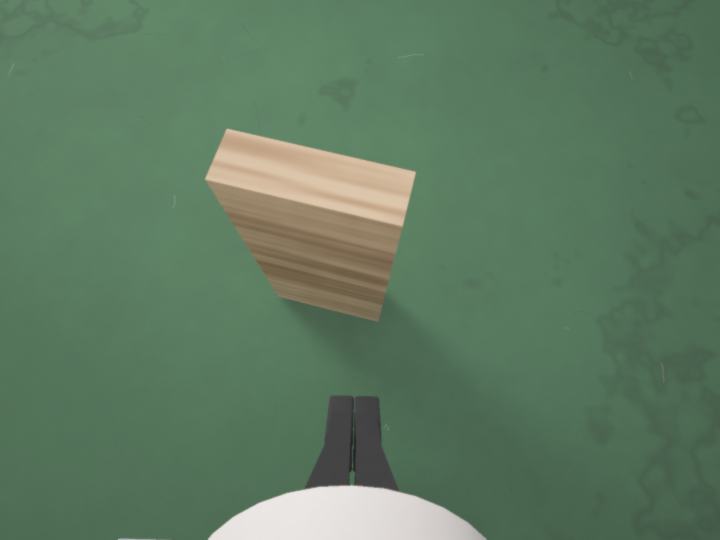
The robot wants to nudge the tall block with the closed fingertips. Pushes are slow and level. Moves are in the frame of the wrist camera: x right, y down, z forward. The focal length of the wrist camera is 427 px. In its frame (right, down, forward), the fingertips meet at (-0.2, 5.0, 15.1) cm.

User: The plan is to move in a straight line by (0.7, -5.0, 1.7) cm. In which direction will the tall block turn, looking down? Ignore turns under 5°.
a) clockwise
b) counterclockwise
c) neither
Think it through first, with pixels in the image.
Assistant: The push goes from (353, 413) to (373, 270).
In the image, it goes mostly up.
The center of mass is at (325, 254). Projected to the push's height, it's at (330, 283).
The push's line passes right of the center of mass.
Pushing up, right of the center of mass, turns it counterclockwise.
Answer: b

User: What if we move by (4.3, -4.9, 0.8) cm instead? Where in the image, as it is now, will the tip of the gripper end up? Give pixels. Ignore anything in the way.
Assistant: (470, 274)
